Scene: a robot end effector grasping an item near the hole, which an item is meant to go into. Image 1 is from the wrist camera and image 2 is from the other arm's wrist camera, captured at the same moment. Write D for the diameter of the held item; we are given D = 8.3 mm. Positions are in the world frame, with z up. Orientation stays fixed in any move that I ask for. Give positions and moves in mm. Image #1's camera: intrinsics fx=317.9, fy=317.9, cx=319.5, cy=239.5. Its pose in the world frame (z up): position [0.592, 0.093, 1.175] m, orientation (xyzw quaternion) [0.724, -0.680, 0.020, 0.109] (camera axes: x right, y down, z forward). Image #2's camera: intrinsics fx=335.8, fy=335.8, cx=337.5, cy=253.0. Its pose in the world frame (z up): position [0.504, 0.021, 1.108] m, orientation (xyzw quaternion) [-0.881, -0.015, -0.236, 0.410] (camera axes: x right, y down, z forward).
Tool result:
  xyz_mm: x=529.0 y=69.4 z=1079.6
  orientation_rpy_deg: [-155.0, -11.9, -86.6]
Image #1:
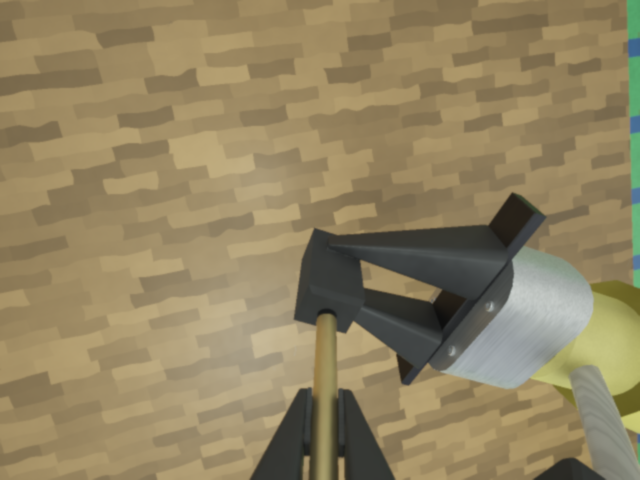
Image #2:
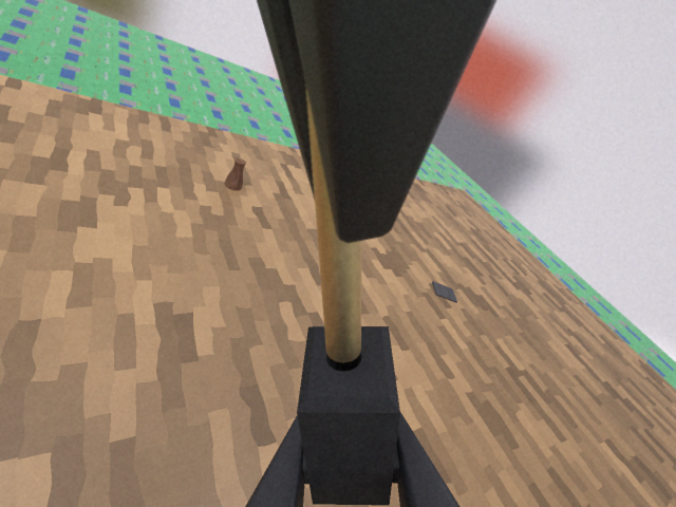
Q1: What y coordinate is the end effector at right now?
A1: 69.4 mm
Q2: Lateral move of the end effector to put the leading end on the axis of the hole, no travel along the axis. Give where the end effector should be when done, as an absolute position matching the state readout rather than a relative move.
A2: x=529.0 y=69.4 z=1079.6
